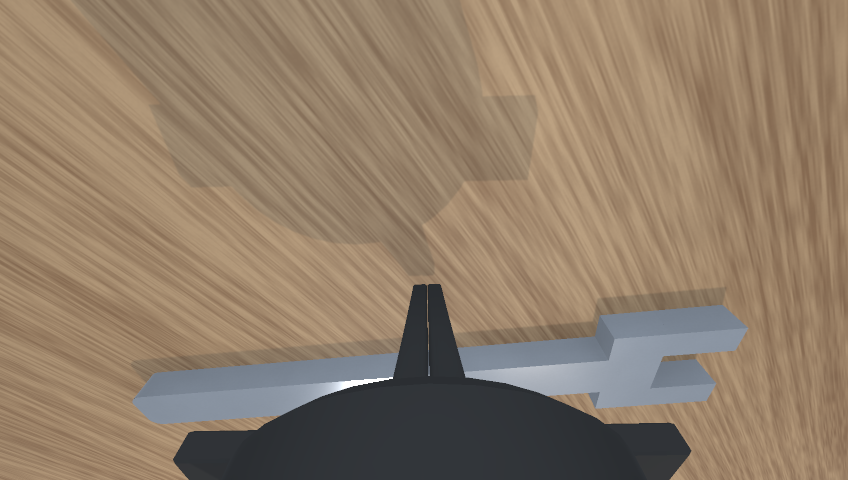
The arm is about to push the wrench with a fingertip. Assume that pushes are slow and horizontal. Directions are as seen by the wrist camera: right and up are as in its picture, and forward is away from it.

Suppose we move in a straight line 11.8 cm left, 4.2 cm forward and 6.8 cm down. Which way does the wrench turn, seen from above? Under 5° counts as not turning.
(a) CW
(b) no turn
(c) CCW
c

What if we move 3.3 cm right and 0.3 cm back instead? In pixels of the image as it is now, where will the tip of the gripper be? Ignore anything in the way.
(523, 291)
